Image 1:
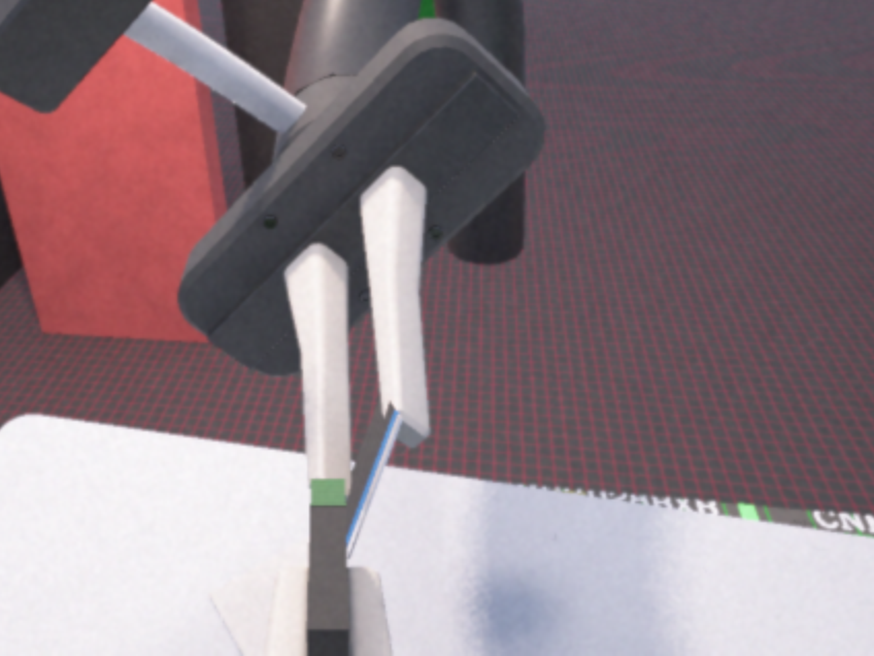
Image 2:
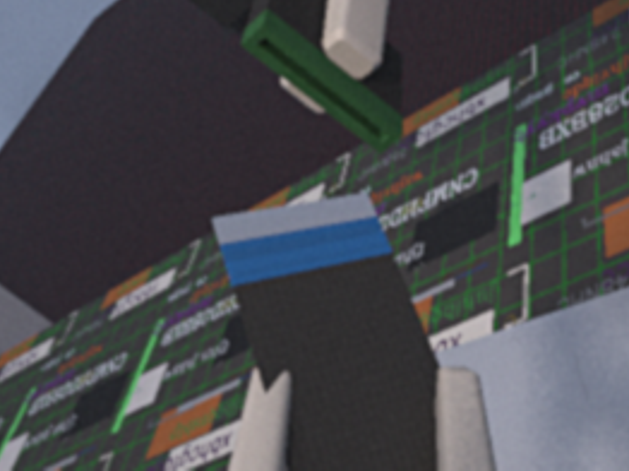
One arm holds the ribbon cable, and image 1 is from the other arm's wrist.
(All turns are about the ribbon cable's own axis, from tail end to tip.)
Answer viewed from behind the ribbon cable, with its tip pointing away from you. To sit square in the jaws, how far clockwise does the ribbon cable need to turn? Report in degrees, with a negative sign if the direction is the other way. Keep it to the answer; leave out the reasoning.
-25
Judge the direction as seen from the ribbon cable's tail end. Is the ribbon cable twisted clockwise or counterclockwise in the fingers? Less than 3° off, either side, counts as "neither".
Clockwise
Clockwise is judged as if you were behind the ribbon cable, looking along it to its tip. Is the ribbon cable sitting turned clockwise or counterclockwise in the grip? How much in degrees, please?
25° clockwise
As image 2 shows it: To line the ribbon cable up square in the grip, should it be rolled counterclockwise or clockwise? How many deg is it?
25° counterclockwise
